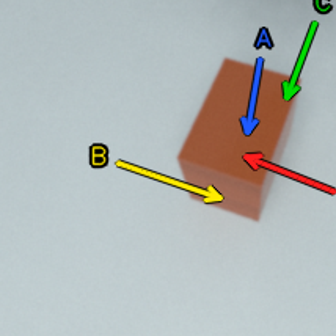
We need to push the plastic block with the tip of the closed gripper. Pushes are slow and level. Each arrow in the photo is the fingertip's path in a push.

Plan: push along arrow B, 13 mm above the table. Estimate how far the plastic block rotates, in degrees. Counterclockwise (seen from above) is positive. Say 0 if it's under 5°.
41
